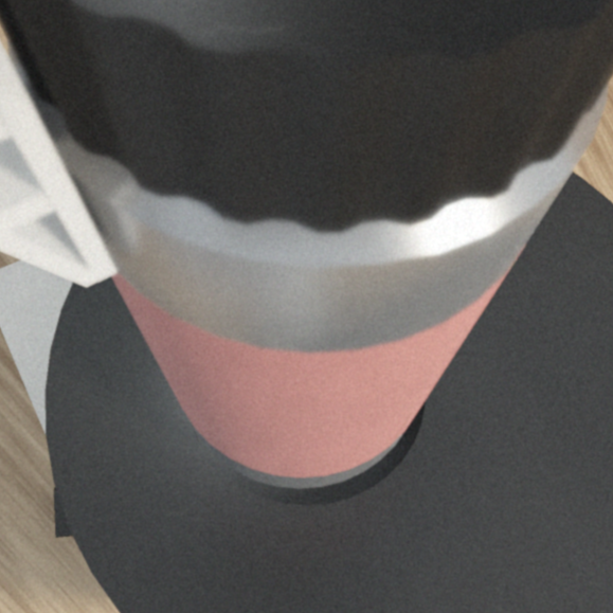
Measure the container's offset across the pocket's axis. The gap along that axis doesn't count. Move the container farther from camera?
Yes
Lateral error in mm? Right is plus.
-1.5 mm
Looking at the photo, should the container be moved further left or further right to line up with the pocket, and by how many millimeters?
Further right, 1.5 mm
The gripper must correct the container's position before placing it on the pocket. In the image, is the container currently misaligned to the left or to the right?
To the left
